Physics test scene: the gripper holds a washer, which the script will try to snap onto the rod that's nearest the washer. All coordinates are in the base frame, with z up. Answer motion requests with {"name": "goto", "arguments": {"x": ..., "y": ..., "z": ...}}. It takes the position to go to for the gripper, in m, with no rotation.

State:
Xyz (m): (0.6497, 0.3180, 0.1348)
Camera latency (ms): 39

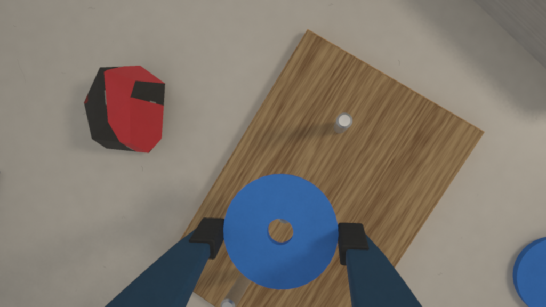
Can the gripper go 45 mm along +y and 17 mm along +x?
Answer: {"name": "goto", "arguments": {"x": 0.6667, "y": 0.3630, "z": 0.1348}}

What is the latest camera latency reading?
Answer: 39 ms
